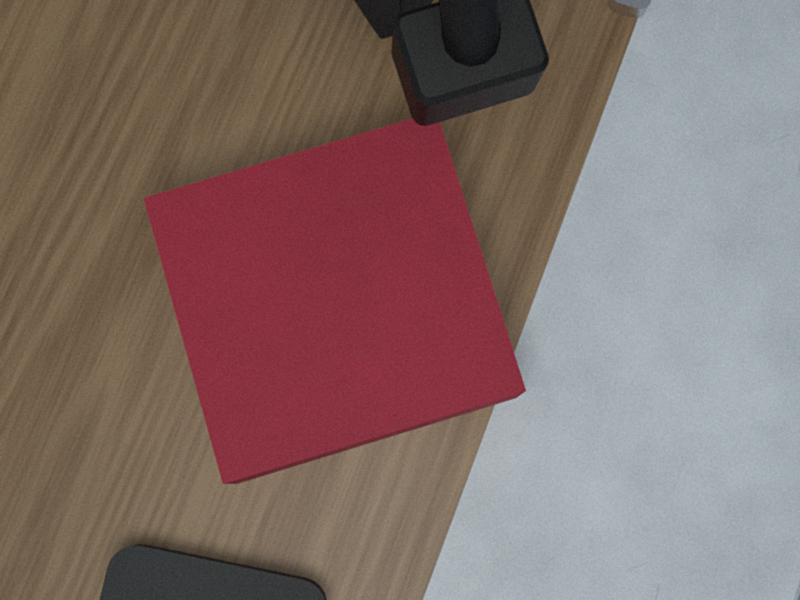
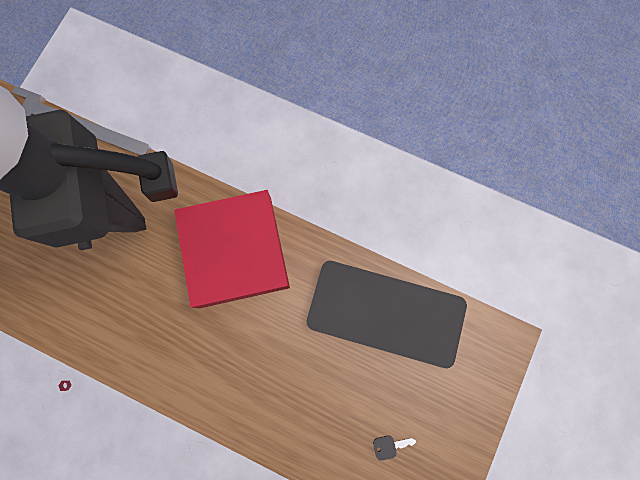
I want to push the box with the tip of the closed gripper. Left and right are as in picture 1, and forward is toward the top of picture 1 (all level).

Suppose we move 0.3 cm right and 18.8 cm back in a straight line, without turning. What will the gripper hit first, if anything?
The box
